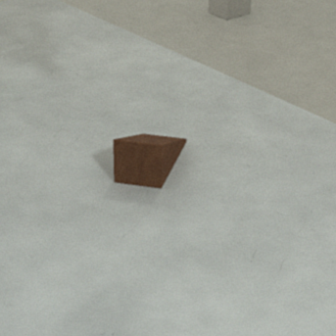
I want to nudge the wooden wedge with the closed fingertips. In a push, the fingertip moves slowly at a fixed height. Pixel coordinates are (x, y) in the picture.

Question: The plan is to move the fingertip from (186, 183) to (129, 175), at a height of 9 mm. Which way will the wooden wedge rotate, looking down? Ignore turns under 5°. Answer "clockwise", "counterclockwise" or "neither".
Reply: clockwise
